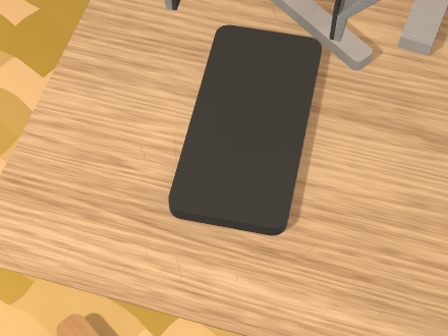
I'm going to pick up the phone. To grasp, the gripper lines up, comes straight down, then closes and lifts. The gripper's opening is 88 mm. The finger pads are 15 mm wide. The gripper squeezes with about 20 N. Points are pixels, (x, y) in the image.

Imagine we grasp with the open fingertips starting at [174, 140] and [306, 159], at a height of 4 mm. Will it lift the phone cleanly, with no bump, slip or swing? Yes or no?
Yes
